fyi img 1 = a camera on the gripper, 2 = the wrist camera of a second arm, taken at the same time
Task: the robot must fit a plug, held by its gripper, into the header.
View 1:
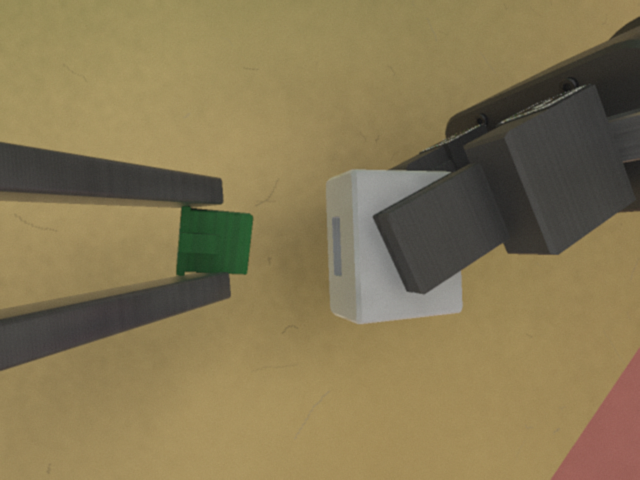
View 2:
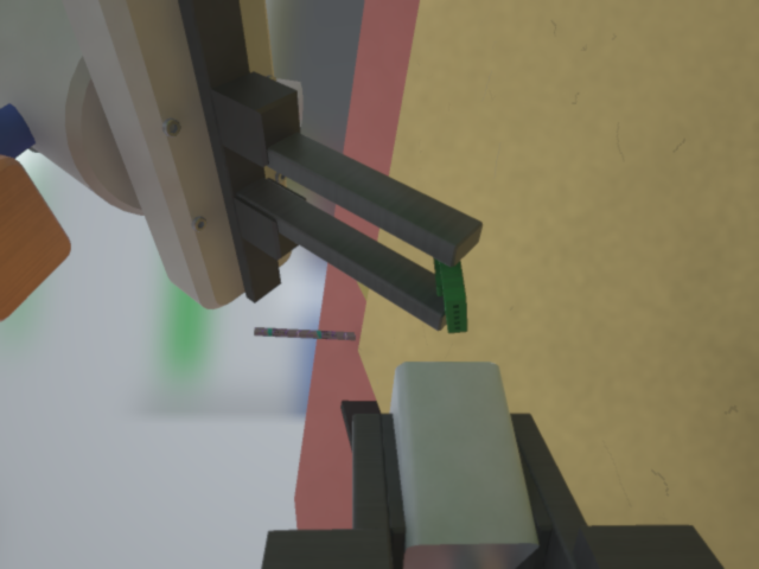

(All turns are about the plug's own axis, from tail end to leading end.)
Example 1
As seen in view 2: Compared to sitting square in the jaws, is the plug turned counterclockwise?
Yes
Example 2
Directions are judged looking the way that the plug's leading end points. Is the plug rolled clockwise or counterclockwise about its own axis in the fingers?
Clockwise
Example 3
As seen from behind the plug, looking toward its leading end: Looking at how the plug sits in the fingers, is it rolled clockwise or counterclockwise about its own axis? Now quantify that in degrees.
Clockwise, 12°
